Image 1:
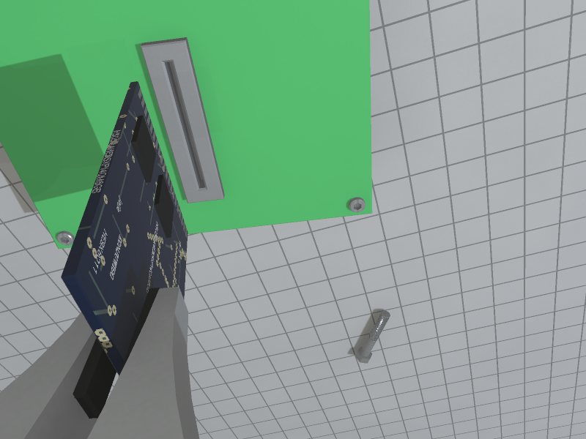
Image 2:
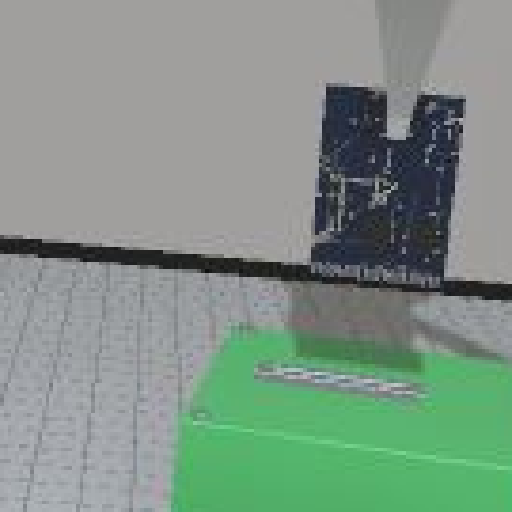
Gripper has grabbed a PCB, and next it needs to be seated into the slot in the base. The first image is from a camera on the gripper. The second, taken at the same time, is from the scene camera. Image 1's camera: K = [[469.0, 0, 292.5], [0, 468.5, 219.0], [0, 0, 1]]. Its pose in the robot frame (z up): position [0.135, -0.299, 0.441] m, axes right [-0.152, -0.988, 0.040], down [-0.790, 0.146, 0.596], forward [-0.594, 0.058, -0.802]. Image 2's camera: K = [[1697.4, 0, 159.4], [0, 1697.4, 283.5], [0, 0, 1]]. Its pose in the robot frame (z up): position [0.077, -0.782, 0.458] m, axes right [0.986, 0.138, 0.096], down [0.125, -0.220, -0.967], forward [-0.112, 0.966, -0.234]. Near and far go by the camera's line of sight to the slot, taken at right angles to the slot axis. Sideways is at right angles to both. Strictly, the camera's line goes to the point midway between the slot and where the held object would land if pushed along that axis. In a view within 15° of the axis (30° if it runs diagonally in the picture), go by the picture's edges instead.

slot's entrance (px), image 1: (186, 131)
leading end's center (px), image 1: (162, 165)
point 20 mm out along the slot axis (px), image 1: (175, 164)
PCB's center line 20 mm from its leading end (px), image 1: (155, 214)
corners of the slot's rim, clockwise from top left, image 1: (163, 62), (171, 62), (205, 188), (198, 189)
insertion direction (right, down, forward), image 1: [-0.04, -0.60, 0.80]
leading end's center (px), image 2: (375, 280)
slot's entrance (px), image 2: (340, 377)
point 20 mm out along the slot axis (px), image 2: (347, 316)
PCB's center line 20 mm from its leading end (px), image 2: (382, 218)
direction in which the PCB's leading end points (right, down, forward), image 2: [-0.06, 0.94, 0.33]
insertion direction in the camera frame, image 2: [-0.10, 0.97, 0.23]
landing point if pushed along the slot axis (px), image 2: (362, 381)
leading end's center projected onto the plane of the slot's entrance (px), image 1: (182, 109)
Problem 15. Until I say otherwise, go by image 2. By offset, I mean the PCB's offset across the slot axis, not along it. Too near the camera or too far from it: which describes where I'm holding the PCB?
Too near the camera.
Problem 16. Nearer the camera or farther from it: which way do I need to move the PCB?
Farther from it.
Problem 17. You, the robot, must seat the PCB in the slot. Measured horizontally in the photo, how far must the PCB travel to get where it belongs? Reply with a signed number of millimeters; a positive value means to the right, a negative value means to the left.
-7.0 mm
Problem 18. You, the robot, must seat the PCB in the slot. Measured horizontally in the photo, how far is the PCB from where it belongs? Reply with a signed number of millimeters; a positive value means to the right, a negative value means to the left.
+7.0 mm
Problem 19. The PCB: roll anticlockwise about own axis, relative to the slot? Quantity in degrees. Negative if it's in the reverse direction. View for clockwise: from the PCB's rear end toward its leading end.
+0.4
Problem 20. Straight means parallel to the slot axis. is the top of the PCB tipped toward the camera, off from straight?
yes
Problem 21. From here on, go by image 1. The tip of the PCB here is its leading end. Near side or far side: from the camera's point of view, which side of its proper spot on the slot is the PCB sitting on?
Near side
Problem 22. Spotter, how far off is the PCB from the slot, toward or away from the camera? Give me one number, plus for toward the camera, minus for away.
+6.4 mm
